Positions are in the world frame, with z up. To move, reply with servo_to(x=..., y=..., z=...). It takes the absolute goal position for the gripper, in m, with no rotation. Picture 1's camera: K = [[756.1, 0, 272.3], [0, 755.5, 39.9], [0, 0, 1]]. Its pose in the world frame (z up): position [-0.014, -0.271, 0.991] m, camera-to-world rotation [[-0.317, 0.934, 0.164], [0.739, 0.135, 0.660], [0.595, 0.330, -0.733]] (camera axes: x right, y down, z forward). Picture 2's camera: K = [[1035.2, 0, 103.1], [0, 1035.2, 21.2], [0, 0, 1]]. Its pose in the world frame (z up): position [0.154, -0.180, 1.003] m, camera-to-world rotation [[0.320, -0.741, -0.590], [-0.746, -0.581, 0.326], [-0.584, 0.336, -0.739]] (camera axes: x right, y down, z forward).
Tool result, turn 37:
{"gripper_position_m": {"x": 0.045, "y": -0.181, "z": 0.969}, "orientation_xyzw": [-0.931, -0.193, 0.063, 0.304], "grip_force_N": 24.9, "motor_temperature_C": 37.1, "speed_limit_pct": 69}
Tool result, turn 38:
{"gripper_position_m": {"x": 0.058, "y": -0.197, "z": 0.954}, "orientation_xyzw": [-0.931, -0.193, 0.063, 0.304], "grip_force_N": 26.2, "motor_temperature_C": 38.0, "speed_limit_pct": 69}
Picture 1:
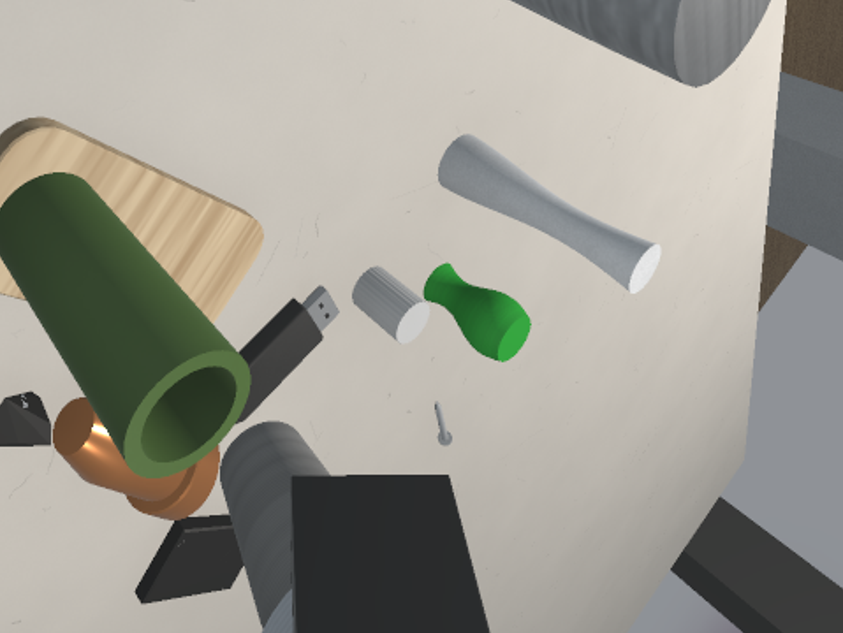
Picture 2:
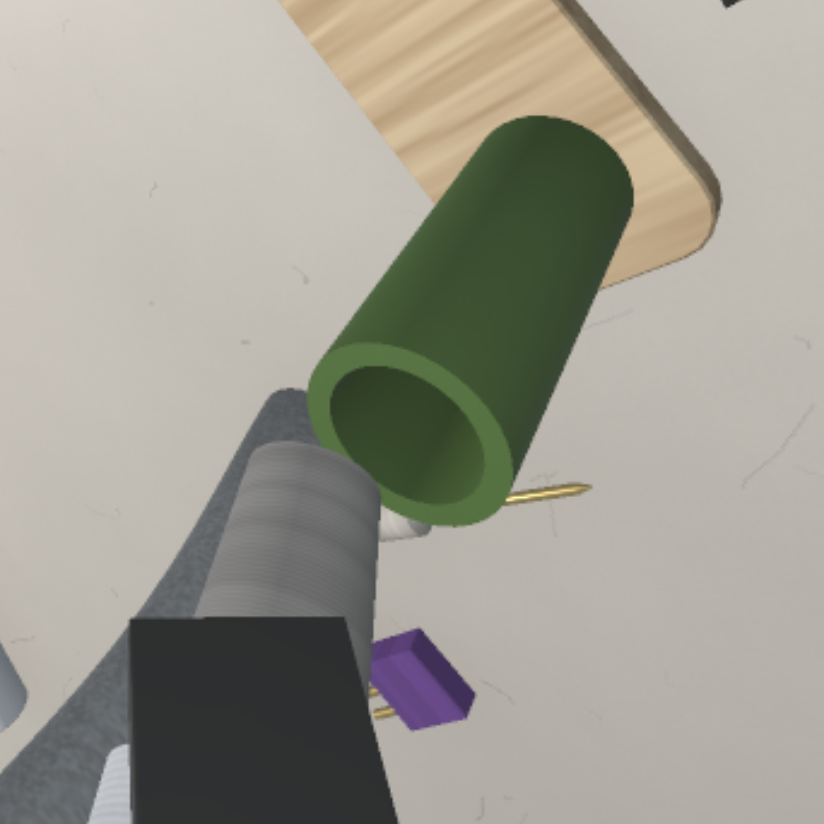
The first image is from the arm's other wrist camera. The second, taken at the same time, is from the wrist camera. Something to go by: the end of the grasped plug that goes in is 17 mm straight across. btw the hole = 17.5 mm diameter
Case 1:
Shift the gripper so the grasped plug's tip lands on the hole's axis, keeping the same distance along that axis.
servo_to(x=0.059, y=-0.202, z=0.954)
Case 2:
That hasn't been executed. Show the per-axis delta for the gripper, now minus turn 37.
{"x": 0.013, "y": -0.016, "z": -0.015}
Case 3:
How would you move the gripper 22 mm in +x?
servo_to(x=0.080, y=-0.197, z=0.954)
